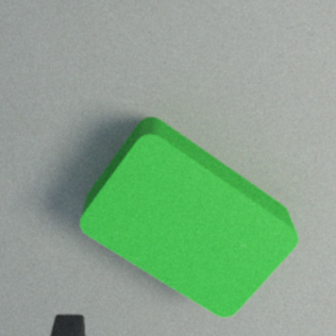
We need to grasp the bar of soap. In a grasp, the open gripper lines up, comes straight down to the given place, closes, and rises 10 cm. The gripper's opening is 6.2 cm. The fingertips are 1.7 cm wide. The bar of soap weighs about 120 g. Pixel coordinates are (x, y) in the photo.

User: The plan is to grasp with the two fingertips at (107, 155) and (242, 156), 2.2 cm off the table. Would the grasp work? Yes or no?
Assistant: No
